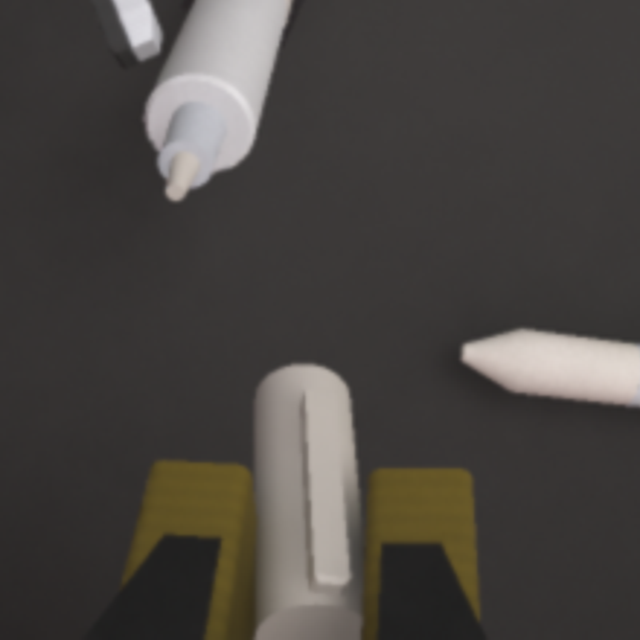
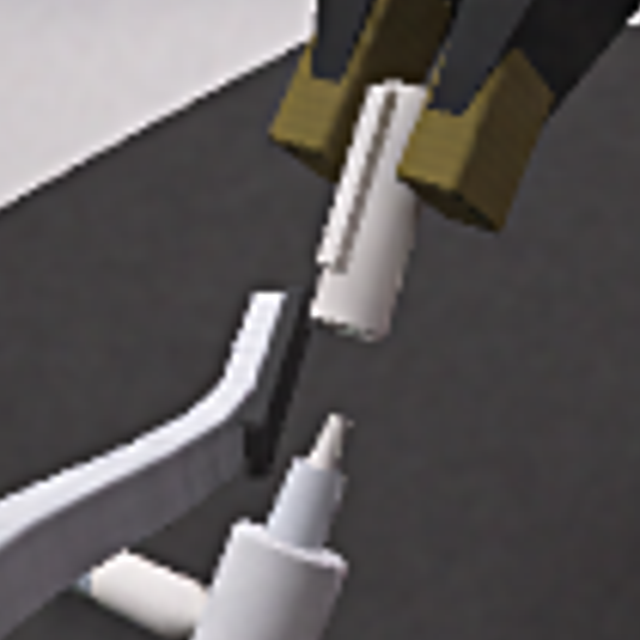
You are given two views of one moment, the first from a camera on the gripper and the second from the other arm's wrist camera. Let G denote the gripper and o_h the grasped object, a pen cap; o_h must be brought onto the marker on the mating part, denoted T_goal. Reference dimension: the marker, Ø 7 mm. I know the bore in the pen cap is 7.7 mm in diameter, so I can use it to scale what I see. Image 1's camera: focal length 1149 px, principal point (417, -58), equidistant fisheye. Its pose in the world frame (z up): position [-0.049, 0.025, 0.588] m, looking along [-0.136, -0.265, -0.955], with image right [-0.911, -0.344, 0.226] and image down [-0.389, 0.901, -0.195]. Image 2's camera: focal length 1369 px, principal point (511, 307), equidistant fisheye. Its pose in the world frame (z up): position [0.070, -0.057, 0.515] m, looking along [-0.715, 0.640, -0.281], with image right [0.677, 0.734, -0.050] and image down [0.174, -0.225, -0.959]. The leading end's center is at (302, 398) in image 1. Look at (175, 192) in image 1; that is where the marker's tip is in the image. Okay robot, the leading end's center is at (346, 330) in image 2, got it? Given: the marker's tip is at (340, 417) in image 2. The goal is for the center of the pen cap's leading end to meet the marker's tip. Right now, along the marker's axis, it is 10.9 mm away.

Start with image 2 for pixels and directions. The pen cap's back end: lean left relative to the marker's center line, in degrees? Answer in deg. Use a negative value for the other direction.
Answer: +5

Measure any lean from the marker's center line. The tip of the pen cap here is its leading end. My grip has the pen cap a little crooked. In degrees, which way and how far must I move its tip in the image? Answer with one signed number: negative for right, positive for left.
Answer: 5°

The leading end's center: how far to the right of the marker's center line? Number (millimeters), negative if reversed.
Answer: -3.3

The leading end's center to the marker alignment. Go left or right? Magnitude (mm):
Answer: Right, 3.3 mm

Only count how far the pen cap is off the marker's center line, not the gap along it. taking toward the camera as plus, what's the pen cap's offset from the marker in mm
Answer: -24.3 mm

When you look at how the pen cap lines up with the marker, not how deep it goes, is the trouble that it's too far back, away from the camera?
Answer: Yes

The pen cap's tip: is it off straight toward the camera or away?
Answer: Toward, by 3°.

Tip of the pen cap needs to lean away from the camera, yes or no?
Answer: Yes
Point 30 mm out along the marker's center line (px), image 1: (115, 365)
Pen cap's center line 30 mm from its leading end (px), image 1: (312, 608)
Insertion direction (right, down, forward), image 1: [0.00, -0.33, 0.95]
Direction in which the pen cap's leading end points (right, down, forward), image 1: [-0.11, -0.32, 0.94]
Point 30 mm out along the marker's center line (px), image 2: (435, 178)
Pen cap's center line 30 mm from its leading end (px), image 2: (408, 121)
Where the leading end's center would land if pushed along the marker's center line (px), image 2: (316, 406)
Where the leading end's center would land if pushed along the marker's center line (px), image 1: (309, 337)

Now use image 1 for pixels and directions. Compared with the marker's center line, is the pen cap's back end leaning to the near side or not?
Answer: Yes

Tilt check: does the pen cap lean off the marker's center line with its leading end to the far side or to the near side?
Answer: Far side
